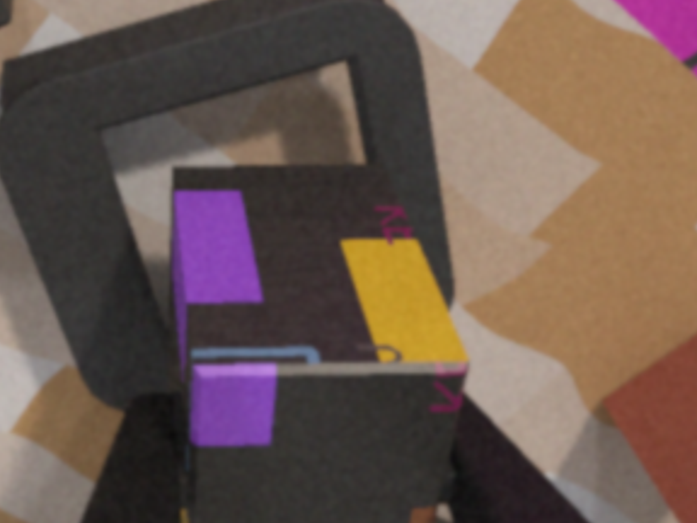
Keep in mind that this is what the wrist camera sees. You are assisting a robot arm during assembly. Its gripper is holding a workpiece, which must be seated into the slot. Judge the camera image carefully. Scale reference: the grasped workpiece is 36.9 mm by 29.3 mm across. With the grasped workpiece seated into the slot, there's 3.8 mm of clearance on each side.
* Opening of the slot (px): (255, 225)
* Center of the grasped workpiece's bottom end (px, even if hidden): (267, 271)
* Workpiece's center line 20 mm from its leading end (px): (287, 358)
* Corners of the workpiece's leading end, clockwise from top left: (176, 168), (375, 165), (348, 362), (171, 365)
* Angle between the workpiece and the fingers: 0 degrees
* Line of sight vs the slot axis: 34 degrees
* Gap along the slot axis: 9.2 mm
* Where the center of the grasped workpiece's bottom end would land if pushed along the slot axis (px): (258, 237)
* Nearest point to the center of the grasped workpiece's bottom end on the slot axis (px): (265, 259)
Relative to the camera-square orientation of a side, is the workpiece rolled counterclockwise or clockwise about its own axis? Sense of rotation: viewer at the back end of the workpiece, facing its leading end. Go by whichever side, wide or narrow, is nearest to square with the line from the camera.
Clockwise
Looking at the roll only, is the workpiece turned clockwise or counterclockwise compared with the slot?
Clockwise
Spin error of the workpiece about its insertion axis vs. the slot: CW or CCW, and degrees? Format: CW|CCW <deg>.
CW 16
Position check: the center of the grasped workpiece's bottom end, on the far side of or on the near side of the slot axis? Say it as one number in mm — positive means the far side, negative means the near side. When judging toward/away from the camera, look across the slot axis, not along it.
2.3
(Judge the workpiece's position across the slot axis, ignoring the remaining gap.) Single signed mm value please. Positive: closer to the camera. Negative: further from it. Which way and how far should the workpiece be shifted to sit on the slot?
2.3
